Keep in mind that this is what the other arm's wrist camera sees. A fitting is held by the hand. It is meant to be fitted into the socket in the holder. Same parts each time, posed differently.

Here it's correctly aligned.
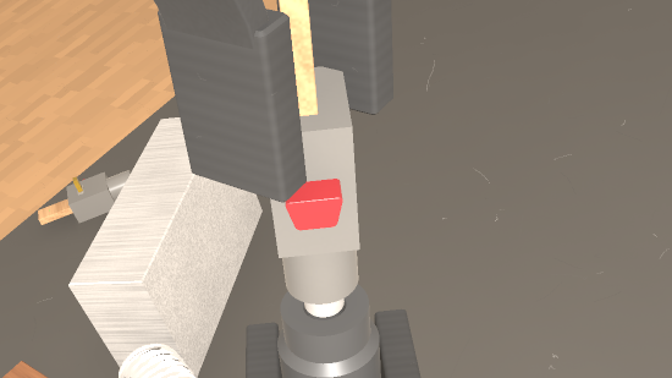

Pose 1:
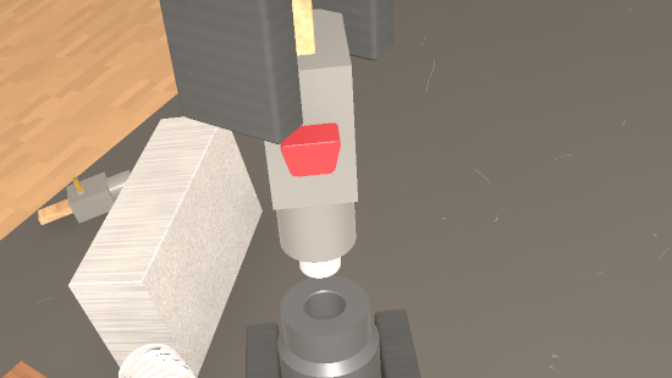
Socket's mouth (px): (324, 304)
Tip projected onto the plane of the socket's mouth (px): (324, 304)
